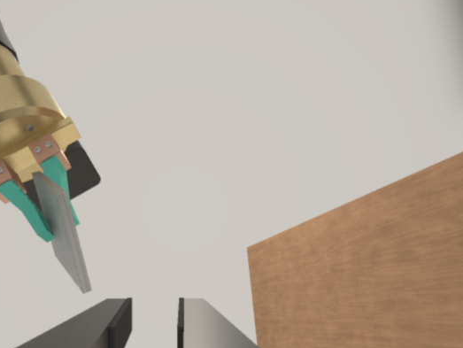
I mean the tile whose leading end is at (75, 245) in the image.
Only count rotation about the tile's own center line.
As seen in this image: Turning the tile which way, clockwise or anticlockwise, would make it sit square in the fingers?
anticlockwise
